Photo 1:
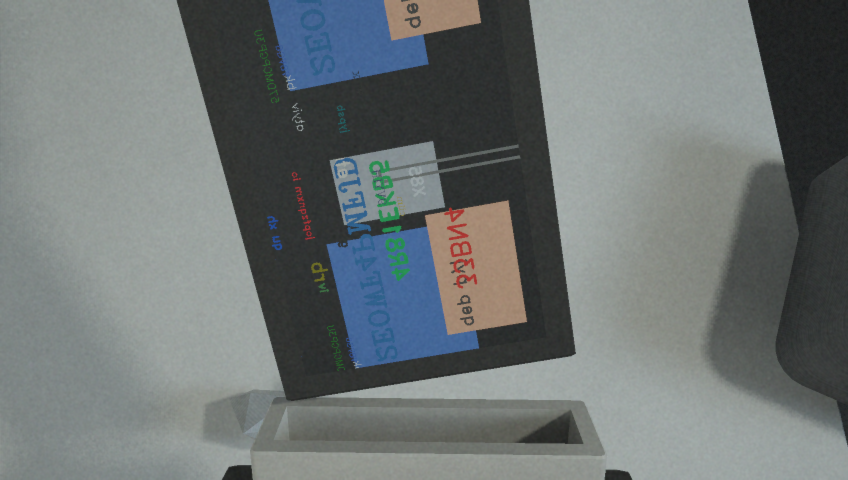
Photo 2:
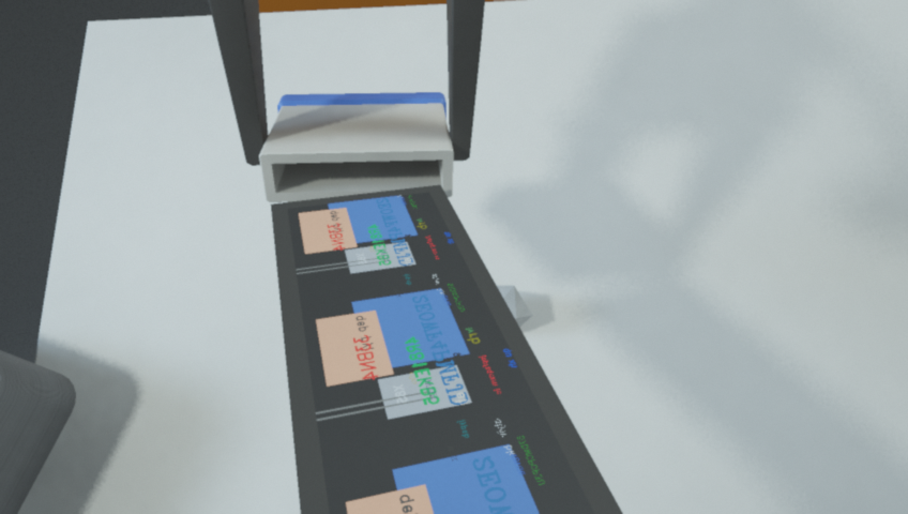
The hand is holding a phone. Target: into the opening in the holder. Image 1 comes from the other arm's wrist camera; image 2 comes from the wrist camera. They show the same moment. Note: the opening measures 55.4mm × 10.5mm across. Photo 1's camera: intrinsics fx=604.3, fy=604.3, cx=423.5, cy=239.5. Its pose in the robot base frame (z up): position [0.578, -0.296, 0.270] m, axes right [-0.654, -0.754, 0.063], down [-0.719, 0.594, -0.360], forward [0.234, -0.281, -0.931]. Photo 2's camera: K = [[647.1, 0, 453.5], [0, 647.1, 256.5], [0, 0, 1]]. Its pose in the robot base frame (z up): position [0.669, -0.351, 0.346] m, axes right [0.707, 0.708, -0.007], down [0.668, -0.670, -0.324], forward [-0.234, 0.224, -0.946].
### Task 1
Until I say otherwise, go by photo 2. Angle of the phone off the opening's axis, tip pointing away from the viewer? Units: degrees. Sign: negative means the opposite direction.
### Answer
-2
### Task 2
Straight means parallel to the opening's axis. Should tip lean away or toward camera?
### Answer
away
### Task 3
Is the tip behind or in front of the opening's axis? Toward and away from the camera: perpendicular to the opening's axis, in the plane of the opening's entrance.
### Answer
Behind
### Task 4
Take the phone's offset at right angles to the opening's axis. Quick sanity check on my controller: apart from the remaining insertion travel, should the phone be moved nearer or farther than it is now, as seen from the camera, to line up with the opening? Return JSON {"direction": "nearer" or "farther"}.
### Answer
{"direction": "nearer"}
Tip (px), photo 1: (429, 368)
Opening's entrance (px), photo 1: (428, 424)
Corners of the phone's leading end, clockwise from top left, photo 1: (301, 380), (562, 337), (571, 356), (292, 401)
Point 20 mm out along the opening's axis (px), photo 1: (429, 327)
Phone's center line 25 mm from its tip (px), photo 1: (405, 246)
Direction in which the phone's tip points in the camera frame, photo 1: [0.18, 0.95, 0.26]
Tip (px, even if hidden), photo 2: (358, 206)
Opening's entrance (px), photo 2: (358, 176)
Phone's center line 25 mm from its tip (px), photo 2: (371, 247)
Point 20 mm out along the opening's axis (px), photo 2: (356, 203)
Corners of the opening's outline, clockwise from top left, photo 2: (271, 163), (442, 159), (442, 188), (275, 193)
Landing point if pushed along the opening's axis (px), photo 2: (359, 196)
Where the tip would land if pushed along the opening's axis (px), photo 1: (429, 402)
